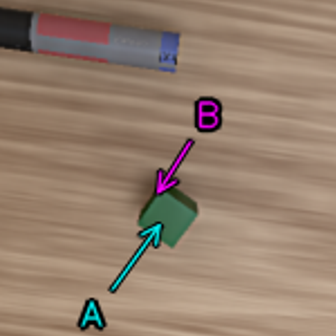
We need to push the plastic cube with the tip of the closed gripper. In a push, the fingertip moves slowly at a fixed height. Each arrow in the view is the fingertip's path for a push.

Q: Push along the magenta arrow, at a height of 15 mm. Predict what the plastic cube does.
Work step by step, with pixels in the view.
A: The push goes from (190, 141) to (158, 191).
In the view, it goes mostly down.
The center of mass is at (168, 213).
The push's line passes left of the center of mass.
Pushing down, left of the center of mass, turns it counterclockwise.
Answer: It slides, and turns counterclockwise by about 40° (seen from above).
